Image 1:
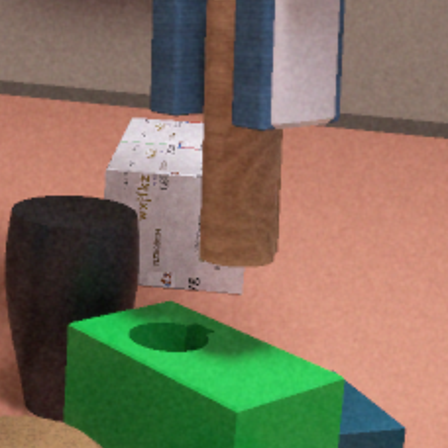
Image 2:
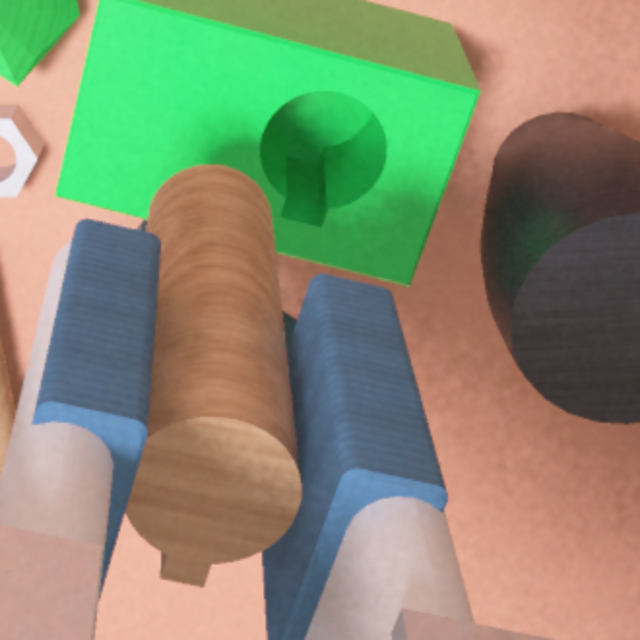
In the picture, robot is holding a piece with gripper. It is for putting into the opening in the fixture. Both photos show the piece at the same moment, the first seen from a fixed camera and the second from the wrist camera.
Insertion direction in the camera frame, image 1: [-0.04, 0.98, 0.20]
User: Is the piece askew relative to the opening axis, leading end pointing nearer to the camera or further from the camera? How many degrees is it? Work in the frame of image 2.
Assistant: Nearer, 1 deg
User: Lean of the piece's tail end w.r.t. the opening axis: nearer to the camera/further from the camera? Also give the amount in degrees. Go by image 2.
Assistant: Further, 1 deg
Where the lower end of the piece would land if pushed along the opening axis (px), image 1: (229, 353)
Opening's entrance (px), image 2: (323, 151)
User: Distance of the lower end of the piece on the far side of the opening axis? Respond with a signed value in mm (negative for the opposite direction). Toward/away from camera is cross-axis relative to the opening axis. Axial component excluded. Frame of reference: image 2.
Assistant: 1.7
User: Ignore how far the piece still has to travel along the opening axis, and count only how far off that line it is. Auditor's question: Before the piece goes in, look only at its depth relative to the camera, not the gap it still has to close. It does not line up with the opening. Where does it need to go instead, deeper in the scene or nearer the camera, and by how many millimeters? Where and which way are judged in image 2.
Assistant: Nearer the camera, 1.7 mm
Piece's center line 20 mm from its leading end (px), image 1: (239, 177)
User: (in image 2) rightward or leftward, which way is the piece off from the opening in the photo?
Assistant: leftward
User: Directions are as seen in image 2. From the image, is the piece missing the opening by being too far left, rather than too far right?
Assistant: Yes
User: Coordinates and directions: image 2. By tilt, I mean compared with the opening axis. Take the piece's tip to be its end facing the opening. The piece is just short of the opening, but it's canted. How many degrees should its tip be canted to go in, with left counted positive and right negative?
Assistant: -3°
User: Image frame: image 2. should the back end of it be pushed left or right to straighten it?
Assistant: left
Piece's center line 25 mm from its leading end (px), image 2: (210, 306)
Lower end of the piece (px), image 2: (209, 221)
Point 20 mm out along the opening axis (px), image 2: (327, 200)
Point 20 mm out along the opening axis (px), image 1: (173, 262)
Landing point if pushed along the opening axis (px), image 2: (218, 158)
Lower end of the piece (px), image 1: (236, 257)
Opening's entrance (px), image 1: (168, 336)
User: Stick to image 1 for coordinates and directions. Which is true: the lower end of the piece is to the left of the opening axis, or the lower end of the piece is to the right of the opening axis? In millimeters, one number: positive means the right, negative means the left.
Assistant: 15.4
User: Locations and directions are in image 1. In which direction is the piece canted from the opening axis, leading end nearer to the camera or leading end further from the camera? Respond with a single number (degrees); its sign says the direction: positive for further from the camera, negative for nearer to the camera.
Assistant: -2
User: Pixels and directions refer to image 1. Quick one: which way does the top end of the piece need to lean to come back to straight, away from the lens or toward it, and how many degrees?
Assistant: Toward the lens, 2°
